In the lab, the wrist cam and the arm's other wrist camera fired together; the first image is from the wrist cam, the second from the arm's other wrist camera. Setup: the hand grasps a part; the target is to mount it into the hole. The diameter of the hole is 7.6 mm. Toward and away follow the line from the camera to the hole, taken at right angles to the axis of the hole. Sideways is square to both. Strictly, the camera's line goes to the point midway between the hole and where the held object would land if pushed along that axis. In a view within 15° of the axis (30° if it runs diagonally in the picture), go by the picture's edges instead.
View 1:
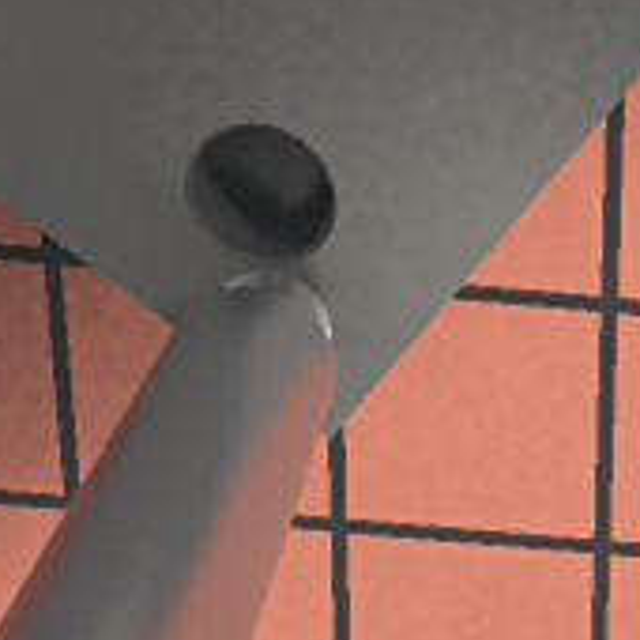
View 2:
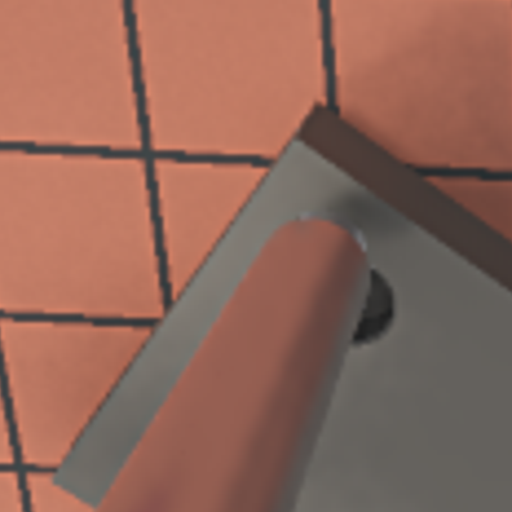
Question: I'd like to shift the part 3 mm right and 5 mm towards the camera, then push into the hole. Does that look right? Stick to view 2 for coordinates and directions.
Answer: Not yet. That move goes the wrong way. Shift the part 3 mm right and 5 mm away from the camera. Then push it straight in.
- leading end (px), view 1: (271, 324)
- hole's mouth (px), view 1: (260, 196)
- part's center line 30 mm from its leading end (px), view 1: (147, 598)
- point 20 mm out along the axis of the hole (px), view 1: (182, 350)
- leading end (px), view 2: (327, 246)
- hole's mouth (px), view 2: (348, 302)
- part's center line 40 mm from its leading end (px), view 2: (212, 487)
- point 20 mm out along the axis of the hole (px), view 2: (301, 414)
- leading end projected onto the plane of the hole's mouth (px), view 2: (333, 233)
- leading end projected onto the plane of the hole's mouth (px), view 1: (280, 304)

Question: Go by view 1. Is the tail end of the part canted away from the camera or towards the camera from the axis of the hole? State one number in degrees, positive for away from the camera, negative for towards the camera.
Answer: 1

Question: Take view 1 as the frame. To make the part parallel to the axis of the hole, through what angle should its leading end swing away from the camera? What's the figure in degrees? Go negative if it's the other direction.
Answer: 1
